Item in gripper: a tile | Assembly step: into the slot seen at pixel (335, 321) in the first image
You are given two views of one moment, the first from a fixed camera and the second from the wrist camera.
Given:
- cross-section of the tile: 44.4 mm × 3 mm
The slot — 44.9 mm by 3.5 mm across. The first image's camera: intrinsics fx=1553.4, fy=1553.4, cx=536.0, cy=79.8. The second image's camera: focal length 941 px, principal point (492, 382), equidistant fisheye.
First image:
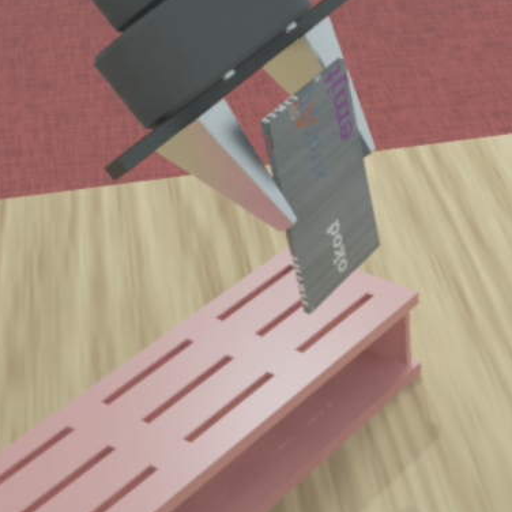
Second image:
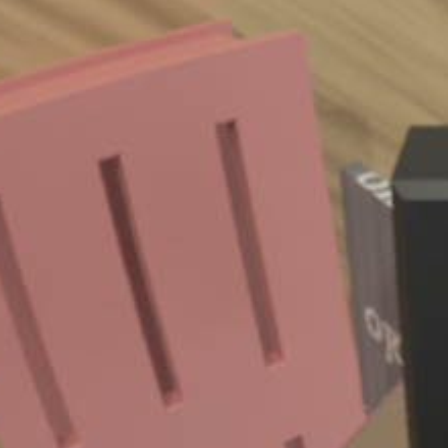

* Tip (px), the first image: (343, 278)
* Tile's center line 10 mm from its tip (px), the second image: (391, 327)
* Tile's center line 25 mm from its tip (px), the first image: (332, 226)
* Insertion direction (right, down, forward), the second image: [-0.58, -0.38, 0.72]
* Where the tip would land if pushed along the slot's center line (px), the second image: (294, 252)
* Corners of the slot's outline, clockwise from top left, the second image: (216, 126), (236, 120), (285, 361), (267, 368)
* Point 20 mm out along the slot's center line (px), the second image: (300, 286)
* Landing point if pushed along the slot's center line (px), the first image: (346, 331)
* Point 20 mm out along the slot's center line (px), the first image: (332, 278)
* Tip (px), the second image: (359, 295)

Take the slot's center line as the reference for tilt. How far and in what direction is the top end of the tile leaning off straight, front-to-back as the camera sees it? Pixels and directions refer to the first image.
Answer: 5° toward the camera

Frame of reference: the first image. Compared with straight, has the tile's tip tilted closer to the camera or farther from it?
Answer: Farther from the camera.

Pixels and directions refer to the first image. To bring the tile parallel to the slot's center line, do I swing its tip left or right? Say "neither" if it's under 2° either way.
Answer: Left

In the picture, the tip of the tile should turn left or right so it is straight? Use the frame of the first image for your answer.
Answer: left
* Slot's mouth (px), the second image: (251, 250)

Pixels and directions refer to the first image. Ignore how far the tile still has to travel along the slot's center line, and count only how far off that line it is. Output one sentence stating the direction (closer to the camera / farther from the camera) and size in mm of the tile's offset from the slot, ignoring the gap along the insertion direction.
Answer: The tile is 7.0 mm closer to the camera.

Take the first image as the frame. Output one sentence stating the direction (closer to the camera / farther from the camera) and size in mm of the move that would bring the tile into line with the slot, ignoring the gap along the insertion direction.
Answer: Move it 7.0 mm farther from the camera.

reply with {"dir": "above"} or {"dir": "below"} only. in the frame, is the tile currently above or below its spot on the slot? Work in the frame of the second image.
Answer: {"dir": "below"}
